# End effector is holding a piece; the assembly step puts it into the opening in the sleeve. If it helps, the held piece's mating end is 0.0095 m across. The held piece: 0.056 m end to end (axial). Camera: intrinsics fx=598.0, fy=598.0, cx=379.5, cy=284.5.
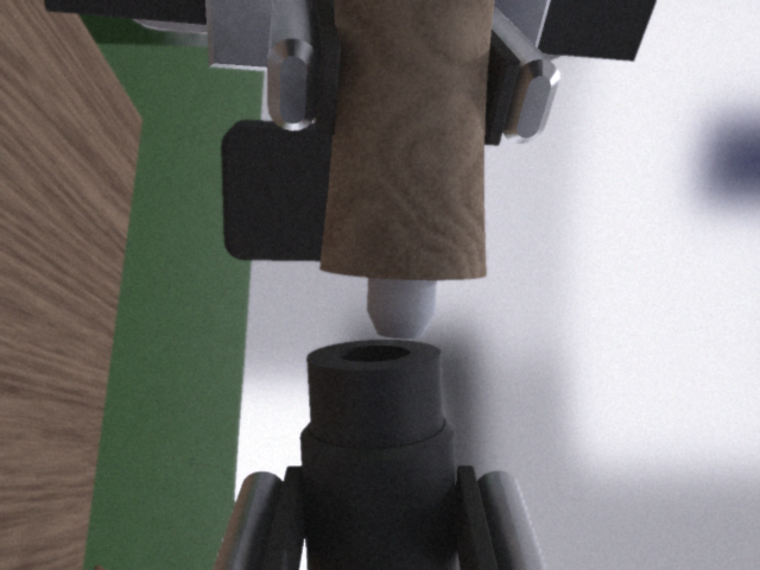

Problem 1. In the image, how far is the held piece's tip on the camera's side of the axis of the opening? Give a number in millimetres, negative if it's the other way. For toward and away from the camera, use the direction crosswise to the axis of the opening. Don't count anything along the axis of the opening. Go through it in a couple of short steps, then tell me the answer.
Tip at (400, 334), opening at (373, 353)
Gap along the axis ≈ 2.1 mm
Pushed straight in, it lands at (400, 349)
Its miss has a component of 3.2 px away from the camera
Scale that way ≈ 1.62 px/mm
Offset = 3.2 / 1.62 = 2.0 mm
Answer: -2.0
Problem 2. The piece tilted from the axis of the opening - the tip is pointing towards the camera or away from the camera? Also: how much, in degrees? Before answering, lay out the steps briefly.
If it were straight, the piece would be seen about 79° from end-on
It's seen about 79° from end-on
Its tail end leans 79 - 79 = 0°
Answer: 0 deg
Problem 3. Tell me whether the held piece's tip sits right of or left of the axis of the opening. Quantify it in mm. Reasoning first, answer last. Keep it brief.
Tip at (400, 334), opening at (373, 353)
Gap along the axis ≈ 2.1 mm
Pushed straight in, it lands at (400, 349)
Its miss has a component of 26.9 px right
Scale that way ≈ 7.28 px/mm
Offset = 26.9 / 7.28 = 3.7 mm
Answer: 3.7 mm right
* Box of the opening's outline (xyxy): [337, 345, 410, 361]
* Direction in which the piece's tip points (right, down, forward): [-0.04, 0.99, 0.12]
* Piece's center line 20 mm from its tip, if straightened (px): (394, 187)
